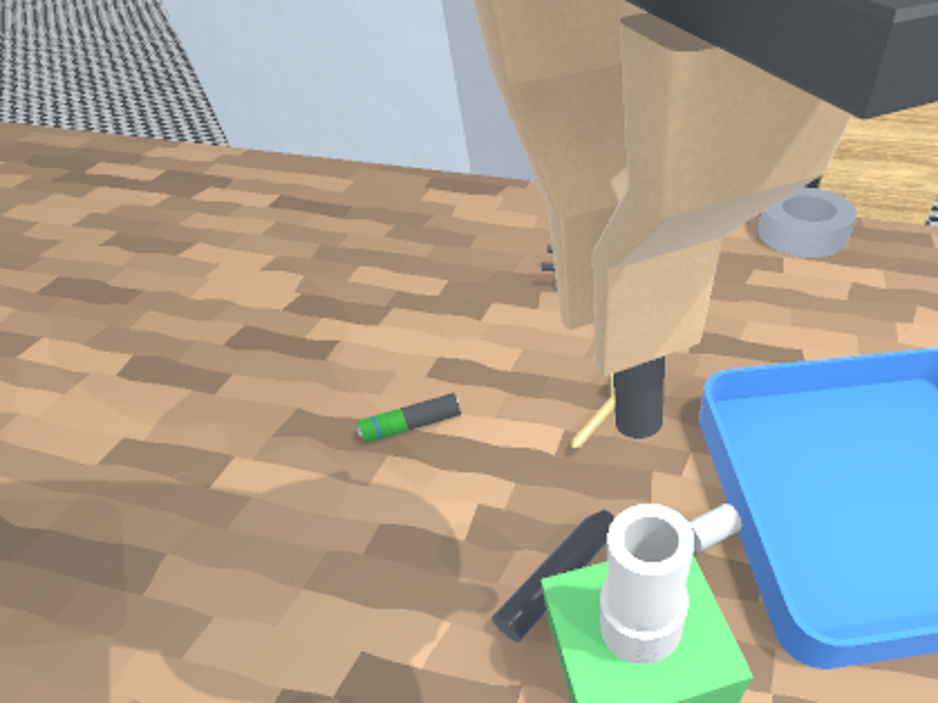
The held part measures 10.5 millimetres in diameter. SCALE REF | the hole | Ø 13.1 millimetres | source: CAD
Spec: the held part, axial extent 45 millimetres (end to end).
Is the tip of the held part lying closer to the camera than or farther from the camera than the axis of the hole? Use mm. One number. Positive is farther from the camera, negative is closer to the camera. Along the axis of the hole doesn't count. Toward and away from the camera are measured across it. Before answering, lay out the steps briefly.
Bottom at (638, 423), hole at (651, 538)
Gap along the axis ≈ 20.6 mm
Pushed straight in, it lands at (635, 482)
Its miss has a component of 53.5 px farther from the camera
Scale that way ≈ 3.25 px/mm
Offset = 53.5 / 3.25 = 16.5 mm
Answer: +16.5
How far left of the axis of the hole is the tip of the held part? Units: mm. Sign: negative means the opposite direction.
+5.0
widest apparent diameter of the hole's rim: 56 px
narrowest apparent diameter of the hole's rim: 45 px
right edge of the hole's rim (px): (678, 540)
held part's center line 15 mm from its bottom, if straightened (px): (642, 369)
